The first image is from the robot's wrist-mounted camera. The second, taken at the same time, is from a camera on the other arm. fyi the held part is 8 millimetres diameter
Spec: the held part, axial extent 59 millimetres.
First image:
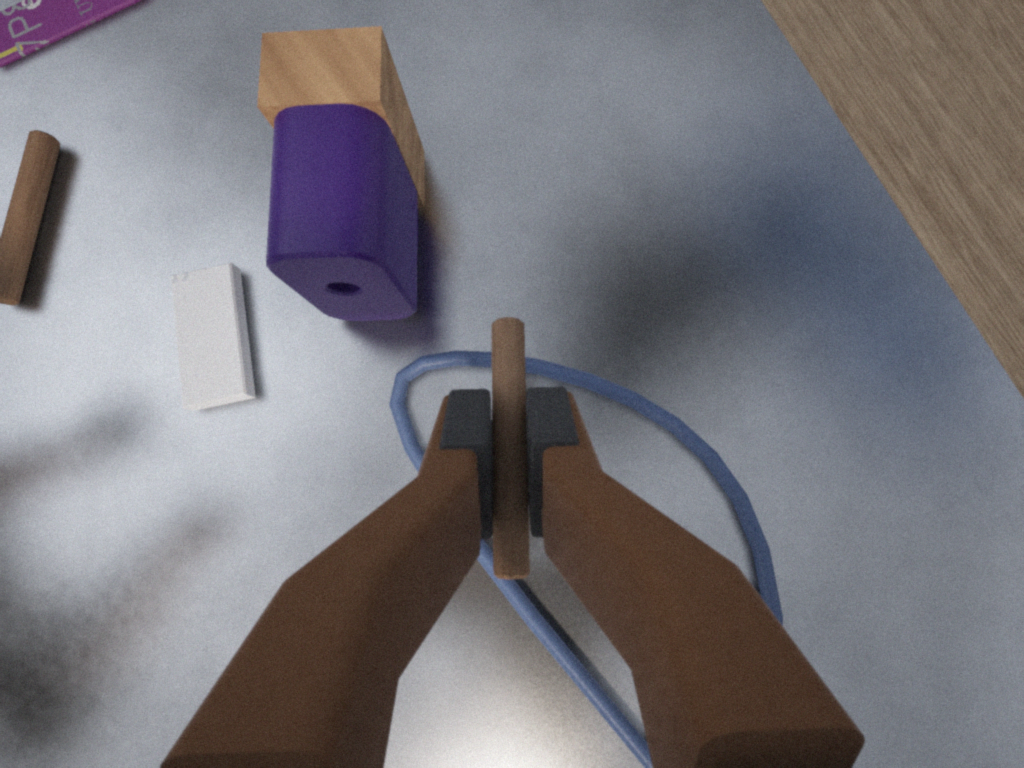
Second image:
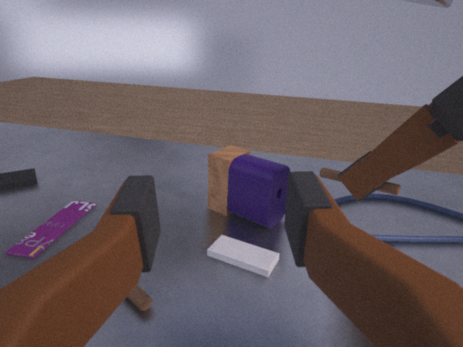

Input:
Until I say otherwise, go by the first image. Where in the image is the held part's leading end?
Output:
[507, 321]
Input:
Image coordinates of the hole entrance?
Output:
[343, 289]
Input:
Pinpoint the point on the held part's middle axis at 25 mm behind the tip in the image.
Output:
[509, 423]
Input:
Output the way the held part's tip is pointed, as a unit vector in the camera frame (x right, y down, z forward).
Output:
[-0.02, -0.97, 0.22]
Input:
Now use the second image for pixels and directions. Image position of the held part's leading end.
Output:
[321, 172]
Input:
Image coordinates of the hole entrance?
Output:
[279, 193]
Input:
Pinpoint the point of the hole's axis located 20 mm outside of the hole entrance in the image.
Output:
[304, 201]
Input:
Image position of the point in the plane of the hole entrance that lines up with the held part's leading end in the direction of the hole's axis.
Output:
[306, 167]
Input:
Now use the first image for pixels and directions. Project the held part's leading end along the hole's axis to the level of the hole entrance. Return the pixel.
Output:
[506, 271]
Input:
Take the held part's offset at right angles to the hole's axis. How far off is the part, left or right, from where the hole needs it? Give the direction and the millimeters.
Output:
41.0 mm right
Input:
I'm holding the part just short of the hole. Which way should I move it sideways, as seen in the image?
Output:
Left.
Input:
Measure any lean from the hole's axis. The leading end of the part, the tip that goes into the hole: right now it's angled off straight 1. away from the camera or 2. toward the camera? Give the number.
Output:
1
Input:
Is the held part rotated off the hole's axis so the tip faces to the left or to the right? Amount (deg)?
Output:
1° right
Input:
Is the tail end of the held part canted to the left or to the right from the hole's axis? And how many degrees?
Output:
1° left
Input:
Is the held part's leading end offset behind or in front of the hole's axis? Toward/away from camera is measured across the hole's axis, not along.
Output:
In front
